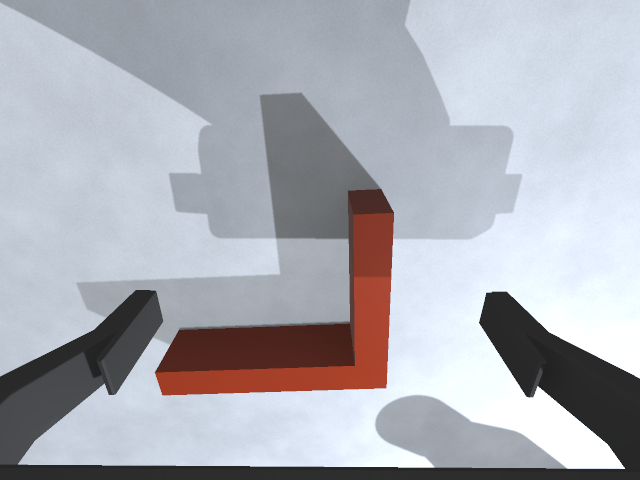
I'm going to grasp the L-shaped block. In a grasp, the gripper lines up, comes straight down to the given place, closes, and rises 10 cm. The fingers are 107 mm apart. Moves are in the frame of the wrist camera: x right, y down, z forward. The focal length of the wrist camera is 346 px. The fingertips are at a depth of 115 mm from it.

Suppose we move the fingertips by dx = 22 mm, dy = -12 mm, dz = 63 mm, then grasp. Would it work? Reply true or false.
true

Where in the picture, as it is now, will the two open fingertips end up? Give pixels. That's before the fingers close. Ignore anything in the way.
(259, 259) and (468, 260)

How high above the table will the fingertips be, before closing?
14 mm

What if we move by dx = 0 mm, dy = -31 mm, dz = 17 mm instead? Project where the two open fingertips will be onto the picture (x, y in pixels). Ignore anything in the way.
(180, 215) and (461, 216)

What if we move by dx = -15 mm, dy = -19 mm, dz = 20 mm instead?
(144, 247) and (418, 248)
